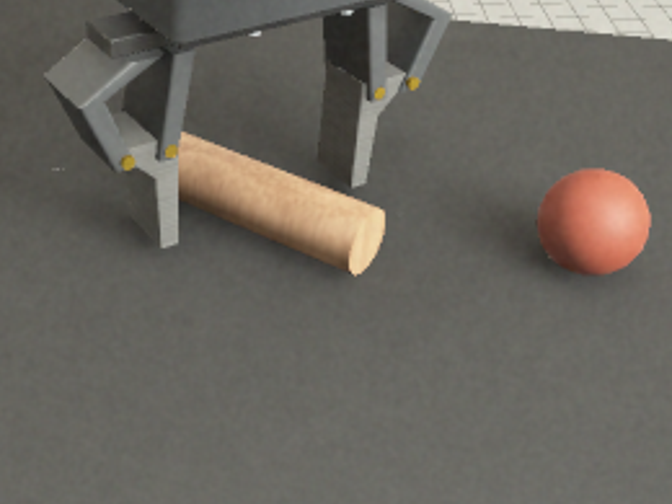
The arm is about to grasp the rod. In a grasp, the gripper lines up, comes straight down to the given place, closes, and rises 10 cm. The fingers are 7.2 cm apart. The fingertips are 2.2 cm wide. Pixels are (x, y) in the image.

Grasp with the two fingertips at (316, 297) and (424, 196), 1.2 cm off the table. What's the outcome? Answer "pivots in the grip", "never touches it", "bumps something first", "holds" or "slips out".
holds
